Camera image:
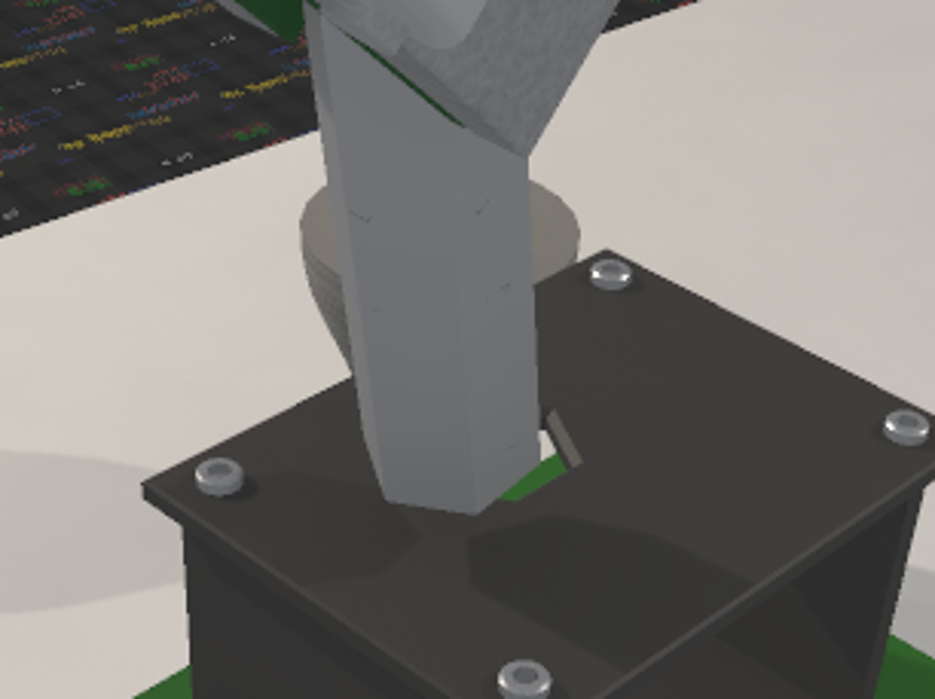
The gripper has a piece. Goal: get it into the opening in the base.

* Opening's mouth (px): (488, 444)
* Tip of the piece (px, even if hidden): (451, 452)
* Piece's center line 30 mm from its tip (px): (429, 208)
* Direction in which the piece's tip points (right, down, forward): [0.06, 0.60, 0.80]
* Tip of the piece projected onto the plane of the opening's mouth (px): (448, 513)
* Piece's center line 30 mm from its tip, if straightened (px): (465, 166)
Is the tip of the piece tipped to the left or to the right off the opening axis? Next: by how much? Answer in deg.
Right, 5°
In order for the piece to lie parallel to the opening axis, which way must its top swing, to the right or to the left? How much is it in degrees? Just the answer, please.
Right, 5°
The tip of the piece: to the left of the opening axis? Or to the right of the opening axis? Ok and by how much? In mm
Left, 3.5 mm
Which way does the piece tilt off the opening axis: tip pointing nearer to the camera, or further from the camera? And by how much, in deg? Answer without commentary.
Further, 12°
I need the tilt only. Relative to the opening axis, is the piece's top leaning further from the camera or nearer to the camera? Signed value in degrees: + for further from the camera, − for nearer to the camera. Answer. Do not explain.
-12
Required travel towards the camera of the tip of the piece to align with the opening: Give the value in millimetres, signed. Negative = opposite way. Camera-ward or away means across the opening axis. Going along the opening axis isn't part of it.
-12.1
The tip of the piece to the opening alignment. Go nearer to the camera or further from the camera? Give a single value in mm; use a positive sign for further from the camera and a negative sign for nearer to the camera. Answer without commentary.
12.1
